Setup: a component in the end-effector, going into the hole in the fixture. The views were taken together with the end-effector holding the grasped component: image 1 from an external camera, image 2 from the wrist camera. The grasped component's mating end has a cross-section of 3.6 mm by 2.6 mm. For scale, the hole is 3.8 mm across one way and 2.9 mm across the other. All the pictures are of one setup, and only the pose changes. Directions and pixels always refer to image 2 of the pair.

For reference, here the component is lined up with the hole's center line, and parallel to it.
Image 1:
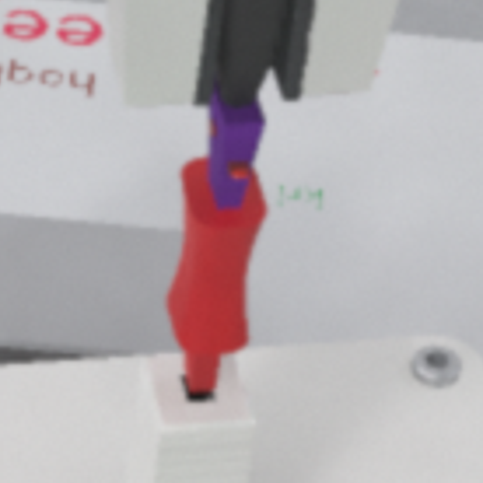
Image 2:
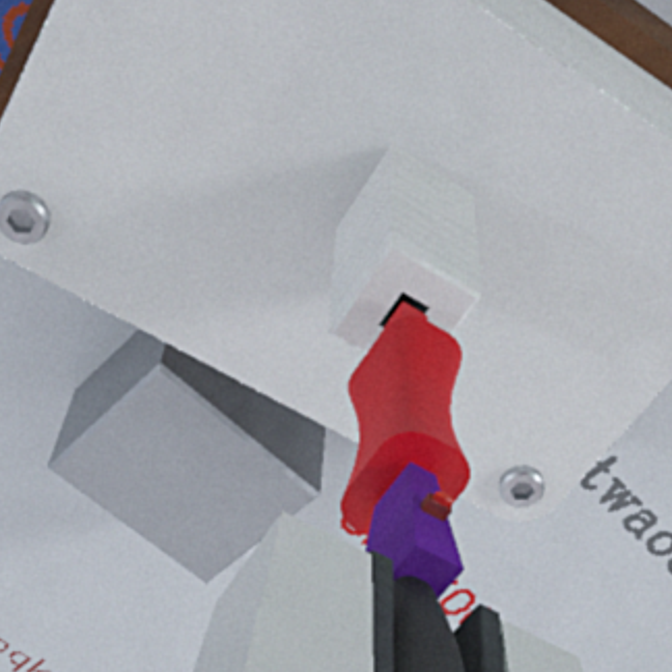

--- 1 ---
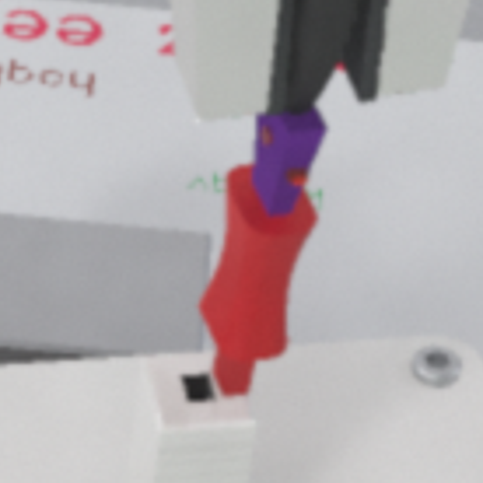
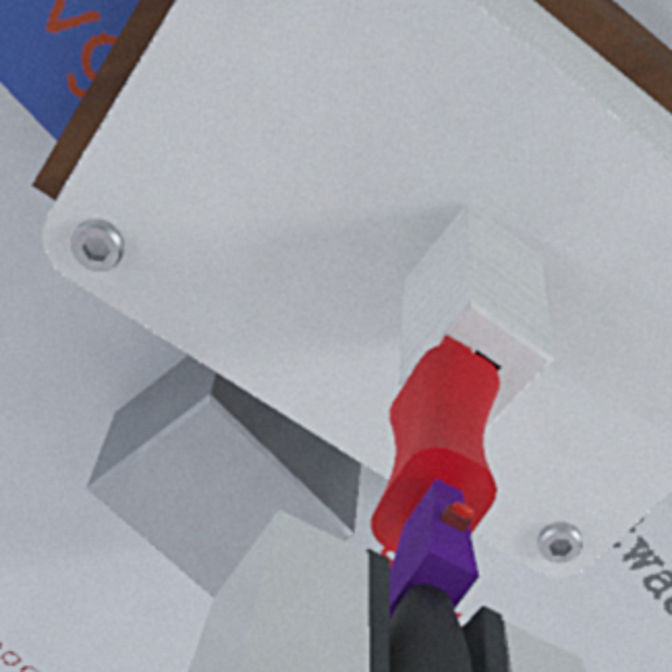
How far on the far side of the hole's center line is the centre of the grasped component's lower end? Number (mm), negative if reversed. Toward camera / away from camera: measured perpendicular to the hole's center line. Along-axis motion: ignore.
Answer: -1.9
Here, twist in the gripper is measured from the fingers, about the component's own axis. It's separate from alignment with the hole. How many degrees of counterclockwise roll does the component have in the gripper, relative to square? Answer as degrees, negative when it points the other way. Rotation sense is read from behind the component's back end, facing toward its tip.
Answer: 4
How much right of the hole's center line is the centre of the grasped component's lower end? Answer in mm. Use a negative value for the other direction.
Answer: -2.4
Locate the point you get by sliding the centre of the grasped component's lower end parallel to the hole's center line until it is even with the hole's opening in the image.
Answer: [448, 354]
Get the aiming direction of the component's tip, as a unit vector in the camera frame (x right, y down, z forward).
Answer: [0.08, -0.59, 0.81]

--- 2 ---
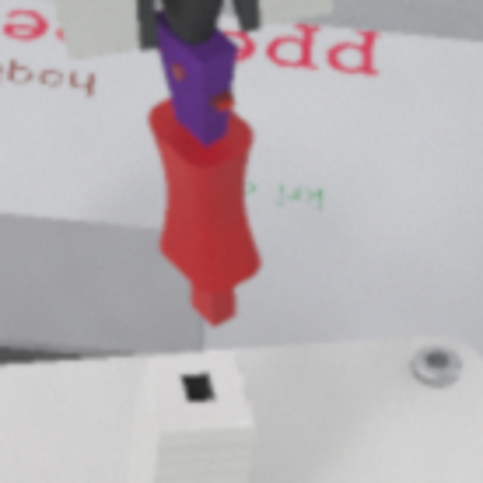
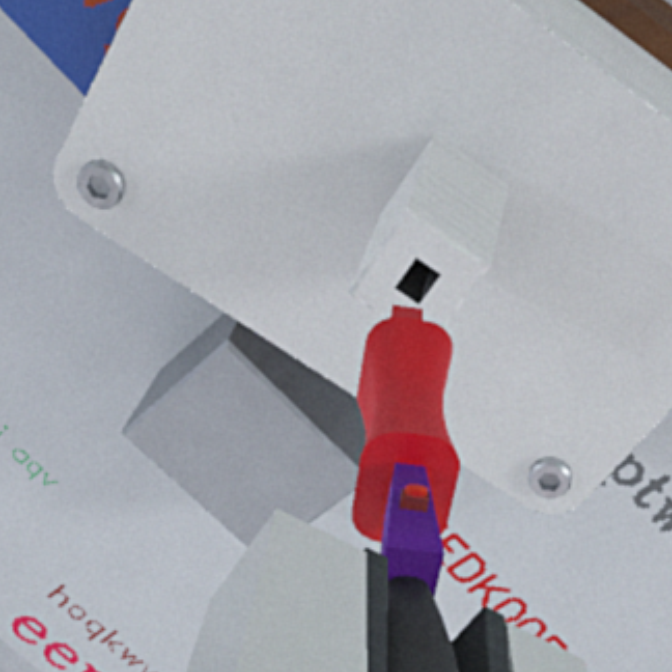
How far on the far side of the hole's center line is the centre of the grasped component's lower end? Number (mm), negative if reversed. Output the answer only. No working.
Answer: -1.1
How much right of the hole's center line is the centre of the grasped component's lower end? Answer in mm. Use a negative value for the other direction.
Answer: 0.0
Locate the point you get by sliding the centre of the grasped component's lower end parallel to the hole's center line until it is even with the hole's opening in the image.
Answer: [421, 270]
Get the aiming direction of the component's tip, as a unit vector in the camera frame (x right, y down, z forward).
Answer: [0.00, -0.64, 0.77]

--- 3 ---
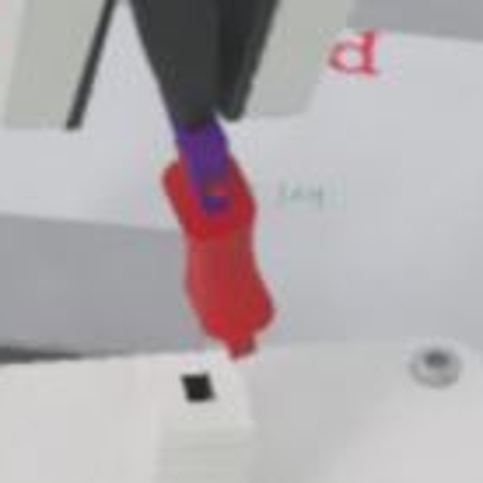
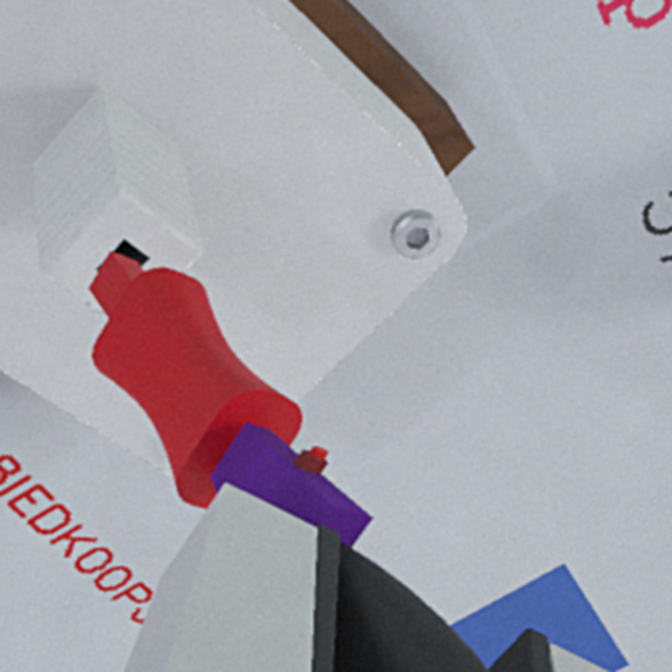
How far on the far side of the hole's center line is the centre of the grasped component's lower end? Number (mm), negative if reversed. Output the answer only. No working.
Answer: -3.1
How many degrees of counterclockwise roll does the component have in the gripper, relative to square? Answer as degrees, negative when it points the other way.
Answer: -3
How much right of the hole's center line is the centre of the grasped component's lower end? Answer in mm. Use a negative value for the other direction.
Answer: -1.0
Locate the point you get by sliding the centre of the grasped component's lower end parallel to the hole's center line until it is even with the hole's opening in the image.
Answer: [106, 231]
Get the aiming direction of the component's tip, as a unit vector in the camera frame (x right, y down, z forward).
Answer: [-0.49, -0.64, 0.59]

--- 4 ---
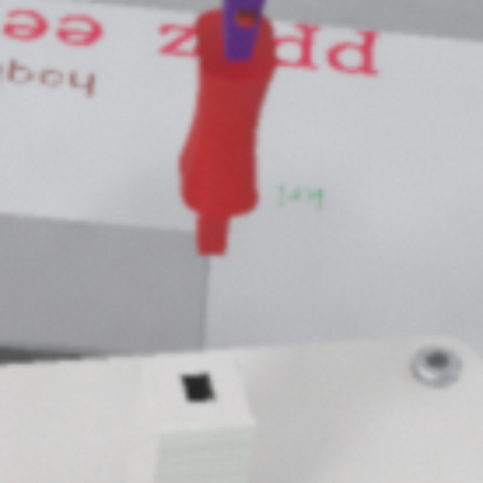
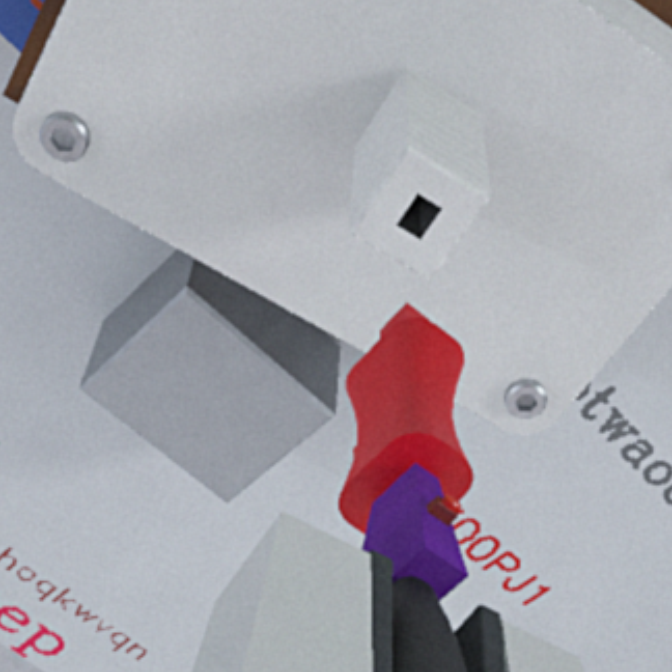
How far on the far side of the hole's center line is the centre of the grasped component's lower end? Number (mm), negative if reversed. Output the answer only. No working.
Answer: 2.0
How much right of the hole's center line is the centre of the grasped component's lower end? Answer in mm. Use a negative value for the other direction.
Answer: -1.4
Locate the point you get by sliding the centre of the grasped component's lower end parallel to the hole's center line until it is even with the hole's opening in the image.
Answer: [404, 237]
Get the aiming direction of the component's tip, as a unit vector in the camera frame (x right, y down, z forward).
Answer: [0.00, -0.64, 0.77]

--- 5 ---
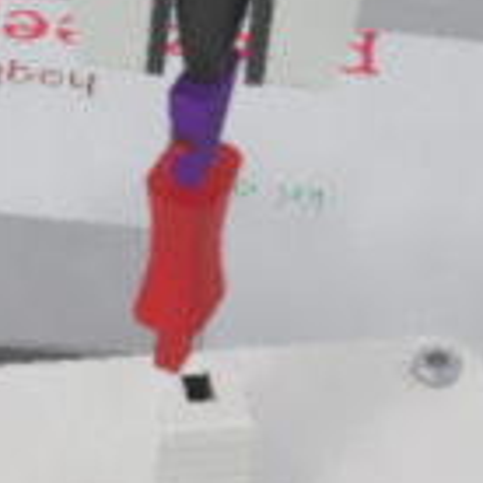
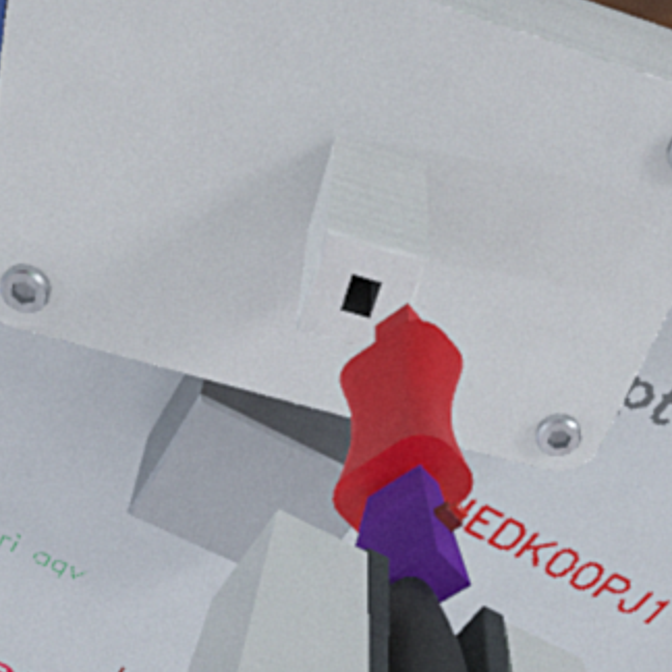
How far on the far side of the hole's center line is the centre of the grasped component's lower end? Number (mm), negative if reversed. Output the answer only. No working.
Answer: -0.4
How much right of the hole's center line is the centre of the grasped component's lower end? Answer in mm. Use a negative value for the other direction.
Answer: 3.5
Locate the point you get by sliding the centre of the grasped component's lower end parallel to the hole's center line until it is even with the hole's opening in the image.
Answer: [400, 293]
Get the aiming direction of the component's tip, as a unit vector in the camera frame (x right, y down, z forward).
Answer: [0.00, -0.64, 0.77]
